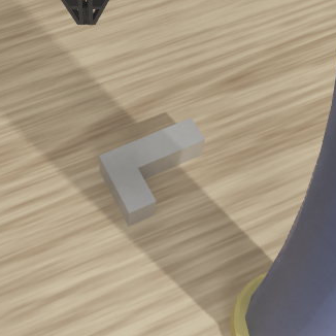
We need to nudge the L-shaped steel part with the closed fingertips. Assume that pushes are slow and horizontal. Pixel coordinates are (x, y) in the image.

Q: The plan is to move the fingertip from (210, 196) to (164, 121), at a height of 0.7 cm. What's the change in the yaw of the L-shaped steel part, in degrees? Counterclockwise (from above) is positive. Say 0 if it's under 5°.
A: 48
